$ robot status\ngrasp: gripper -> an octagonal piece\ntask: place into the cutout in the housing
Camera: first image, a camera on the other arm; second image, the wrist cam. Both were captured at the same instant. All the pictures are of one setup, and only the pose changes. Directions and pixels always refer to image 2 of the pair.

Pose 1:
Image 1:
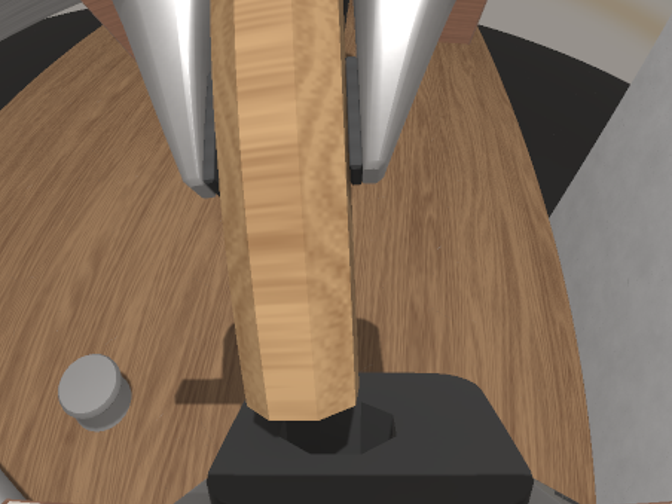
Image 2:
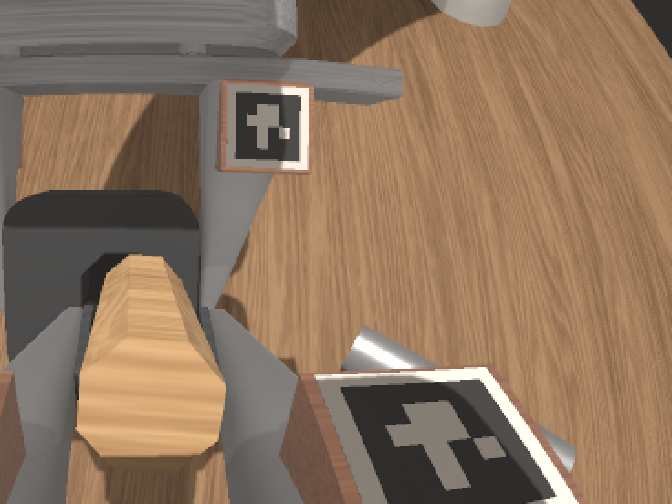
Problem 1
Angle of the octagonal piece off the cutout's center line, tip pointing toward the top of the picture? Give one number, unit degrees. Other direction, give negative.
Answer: -2
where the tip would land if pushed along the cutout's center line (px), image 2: (143, 286)

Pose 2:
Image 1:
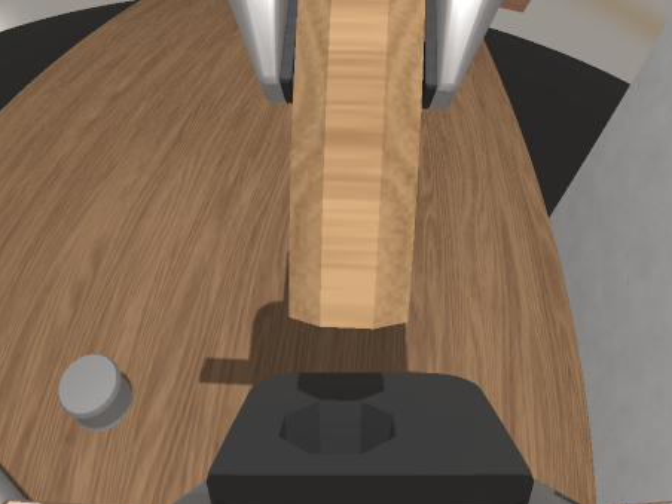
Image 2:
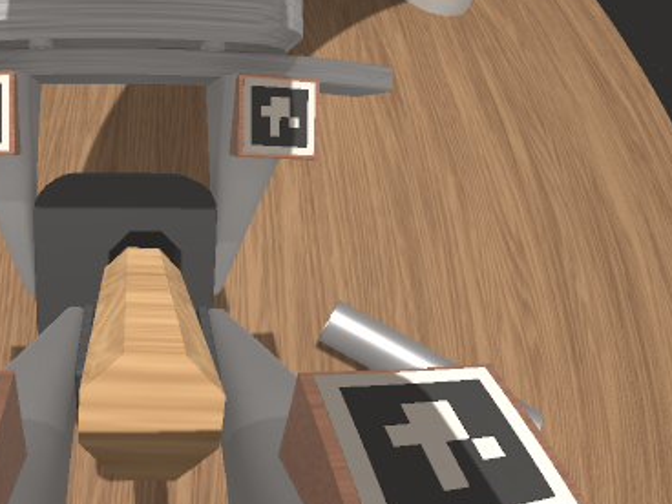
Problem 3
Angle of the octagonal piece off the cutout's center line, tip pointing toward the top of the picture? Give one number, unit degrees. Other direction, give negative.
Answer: 0
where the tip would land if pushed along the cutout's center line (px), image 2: (137, 266)

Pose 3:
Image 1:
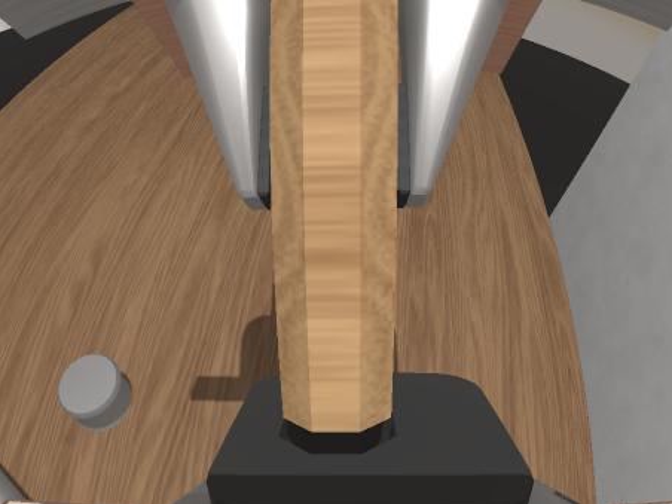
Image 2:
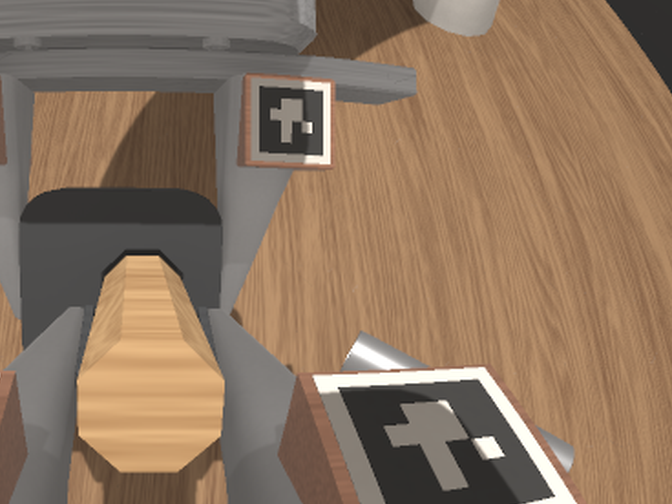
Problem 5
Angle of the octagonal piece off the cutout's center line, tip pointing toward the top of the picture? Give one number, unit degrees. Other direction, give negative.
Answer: 0
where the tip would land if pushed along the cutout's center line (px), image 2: (142, 289)

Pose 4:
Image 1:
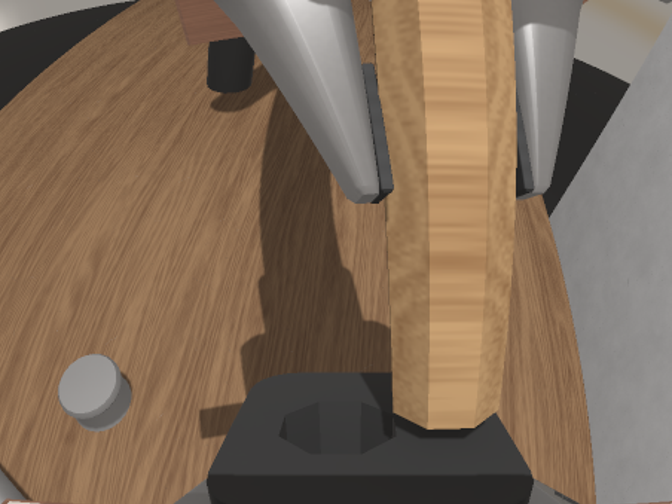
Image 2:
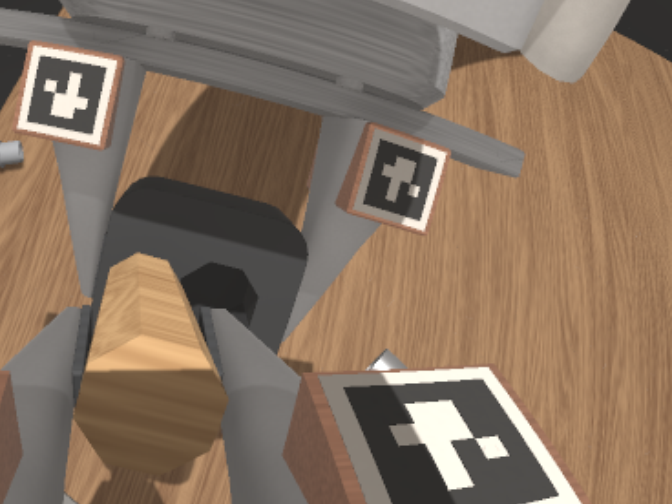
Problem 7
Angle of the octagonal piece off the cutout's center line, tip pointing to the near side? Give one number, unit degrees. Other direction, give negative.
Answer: -7
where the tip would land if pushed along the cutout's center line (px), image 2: (144, 285)
